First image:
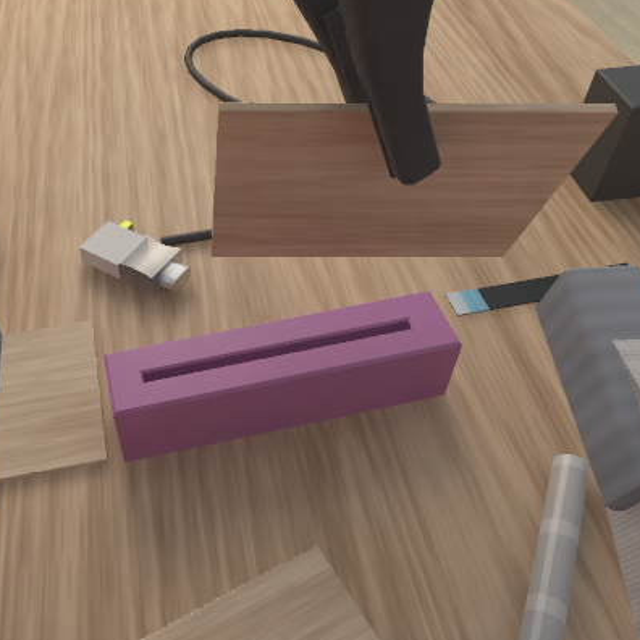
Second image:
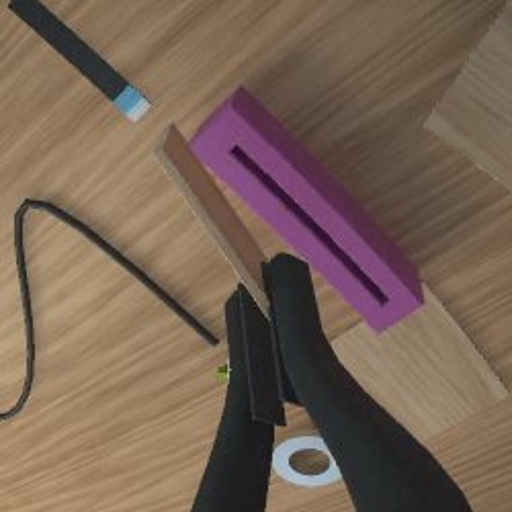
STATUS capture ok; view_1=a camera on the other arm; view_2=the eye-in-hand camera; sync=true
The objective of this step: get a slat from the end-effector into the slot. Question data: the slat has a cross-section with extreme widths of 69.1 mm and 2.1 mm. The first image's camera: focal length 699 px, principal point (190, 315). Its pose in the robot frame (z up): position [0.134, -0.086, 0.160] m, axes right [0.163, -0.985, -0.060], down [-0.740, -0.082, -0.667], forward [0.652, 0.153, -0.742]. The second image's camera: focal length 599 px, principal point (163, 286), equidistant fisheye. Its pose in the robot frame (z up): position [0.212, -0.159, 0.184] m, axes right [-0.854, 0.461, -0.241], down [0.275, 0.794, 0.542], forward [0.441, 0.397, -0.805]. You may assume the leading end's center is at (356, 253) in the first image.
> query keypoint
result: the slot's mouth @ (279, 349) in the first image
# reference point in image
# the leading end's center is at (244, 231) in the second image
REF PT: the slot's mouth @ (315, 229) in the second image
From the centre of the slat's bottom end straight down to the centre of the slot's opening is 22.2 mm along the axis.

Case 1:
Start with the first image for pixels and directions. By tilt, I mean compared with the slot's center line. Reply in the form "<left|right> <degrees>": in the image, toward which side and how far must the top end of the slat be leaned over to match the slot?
left 6.5

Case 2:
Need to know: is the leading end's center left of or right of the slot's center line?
right

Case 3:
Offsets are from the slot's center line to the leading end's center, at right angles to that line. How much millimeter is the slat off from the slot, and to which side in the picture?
16.1 mm to the right

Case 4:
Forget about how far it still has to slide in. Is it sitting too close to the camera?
No

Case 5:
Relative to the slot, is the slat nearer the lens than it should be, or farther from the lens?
Farther

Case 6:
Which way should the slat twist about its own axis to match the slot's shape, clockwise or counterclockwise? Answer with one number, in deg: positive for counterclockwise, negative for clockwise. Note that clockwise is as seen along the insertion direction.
12.2

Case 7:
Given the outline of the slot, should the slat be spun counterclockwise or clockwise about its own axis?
counterclockwise

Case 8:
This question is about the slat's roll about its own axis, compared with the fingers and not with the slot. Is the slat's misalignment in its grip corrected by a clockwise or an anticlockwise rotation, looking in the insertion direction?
Anticlockwise

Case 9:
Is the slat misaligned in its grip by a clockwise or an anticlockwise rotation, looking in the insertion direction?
Clockwise

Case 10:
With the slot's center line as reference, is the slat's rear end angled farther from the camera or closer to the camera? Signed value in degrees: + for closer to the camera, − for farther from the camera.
15.5

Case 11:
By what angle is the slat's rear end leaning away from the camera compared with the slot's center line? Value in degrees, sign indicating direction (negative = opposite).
-15.5

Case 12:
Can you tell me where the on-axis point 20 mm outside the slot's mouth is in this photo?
(281, 294)

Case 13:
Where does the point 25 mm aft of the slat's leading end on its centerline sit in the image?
(382, 191)

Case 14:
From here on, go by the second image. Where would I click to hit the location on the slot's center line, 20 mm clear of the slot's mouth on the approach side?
(314, 263)

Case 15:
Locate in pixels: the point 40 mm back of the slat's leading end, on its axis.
(259, 286)

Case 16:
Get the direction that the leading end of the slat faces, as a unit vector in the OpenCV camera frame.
[0.05, -0.36, 0.93]

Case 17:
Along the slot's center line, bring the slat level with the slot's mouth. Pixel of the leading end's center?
(253, 197)

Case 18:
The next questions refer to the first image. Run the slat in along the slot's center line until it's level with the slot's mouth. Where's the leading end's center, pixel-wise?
(346, 315)

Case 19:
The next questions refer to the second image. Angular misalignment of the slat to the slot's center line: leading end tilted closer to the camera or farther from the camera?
farther

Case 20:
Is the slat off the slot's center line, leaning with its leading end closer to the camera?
no
